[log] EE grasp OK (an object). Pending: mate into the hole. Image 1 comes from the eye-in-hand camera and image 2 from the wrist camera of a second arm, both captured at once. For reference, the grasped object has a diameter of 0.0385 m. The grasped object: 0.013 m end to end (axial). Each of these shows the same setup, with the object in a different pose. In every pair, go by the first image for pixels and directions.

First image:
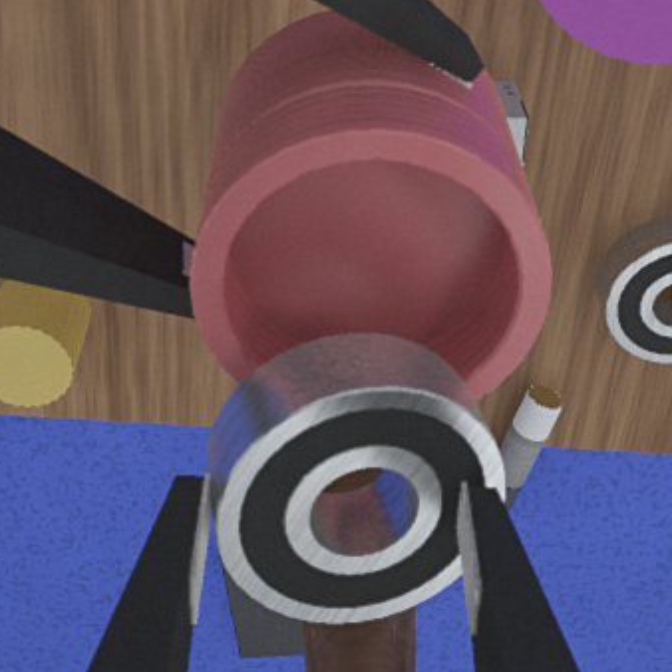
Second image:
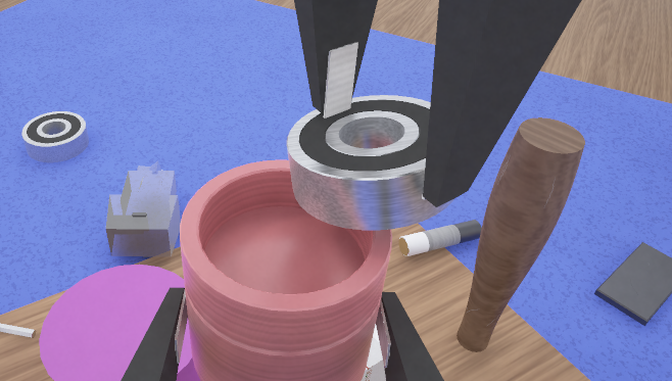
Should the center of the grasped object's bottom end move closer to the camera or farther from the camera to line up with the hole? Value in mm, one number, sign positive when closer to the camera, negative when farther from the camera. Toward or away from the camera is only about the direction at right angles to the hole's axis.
22.7

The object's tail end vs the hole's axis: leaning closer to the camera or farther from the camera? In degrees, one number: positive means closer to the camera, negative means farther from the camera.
3

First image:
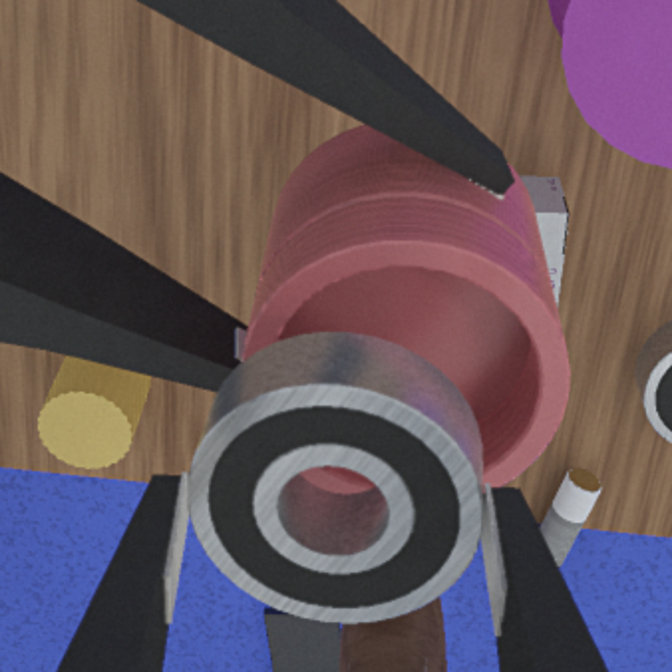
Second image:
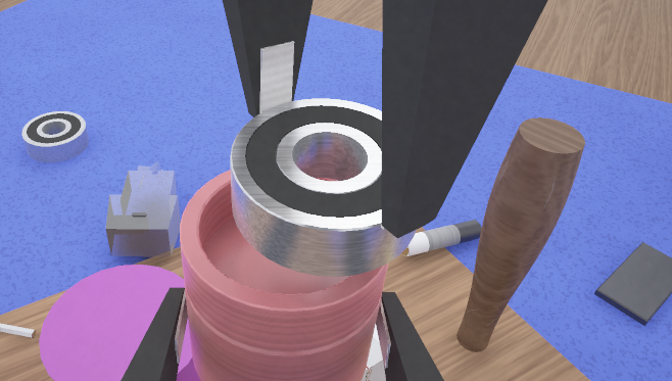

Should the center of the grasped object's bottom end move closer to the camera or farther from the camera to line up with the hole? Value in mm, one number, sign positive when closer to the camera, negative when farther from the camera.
3.4

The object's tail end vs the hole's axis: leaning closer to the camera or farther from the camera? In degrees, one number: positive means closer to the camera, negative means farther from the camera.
2

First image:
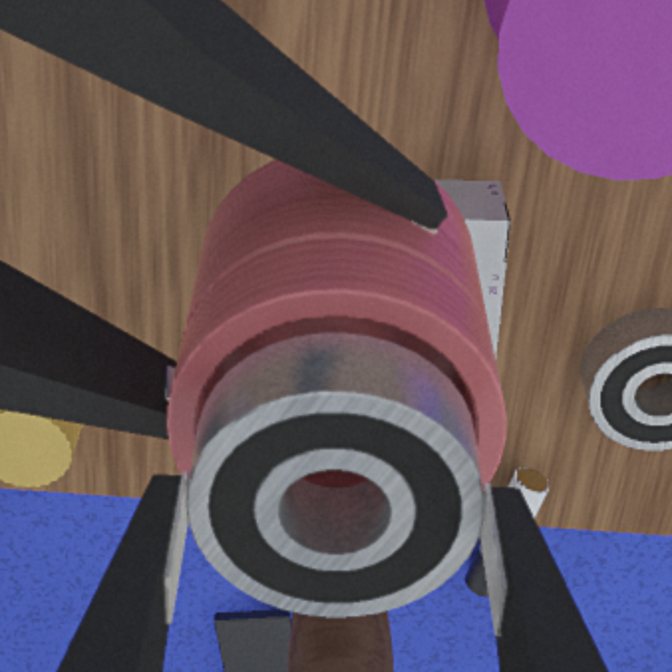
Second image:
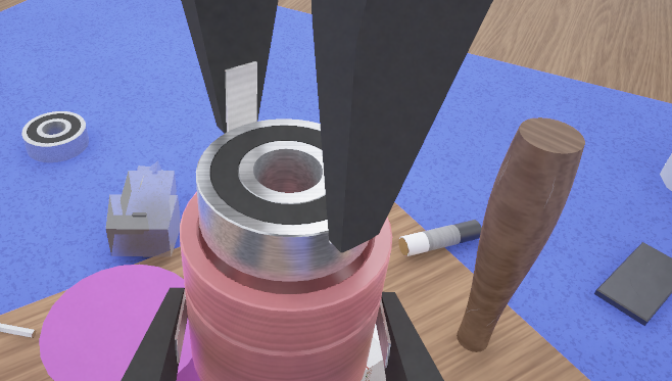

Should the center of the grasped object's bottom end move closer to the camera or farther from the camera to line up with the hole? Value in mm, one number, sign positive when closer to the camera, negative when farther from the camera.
-0.2

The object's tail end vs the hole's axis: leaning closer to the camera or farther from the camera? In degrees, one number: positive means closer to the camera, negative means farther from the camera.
0

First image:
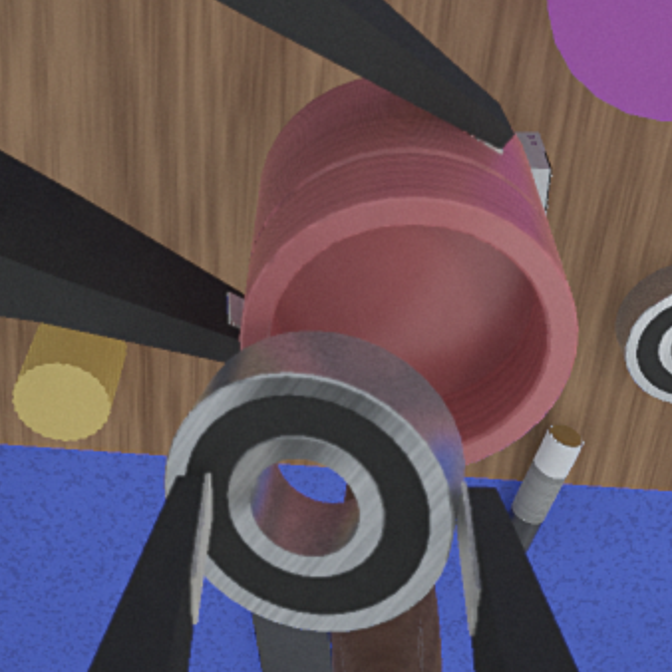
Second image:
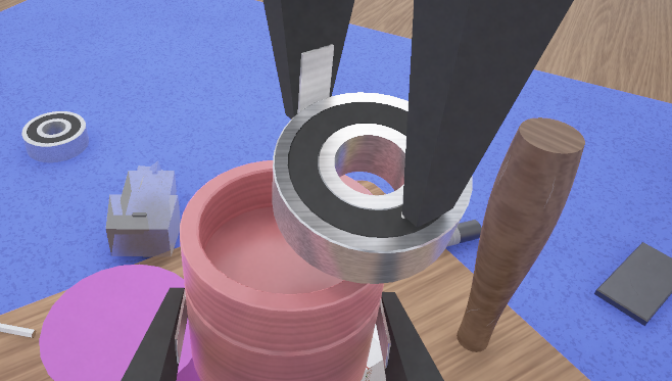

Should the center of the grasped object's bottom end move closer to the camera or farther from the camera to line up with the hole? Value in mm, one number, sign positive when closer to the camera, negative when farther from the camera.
10.8

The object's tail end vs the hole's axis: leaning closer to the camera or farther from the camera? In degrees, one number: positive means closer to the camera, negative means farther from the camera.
10
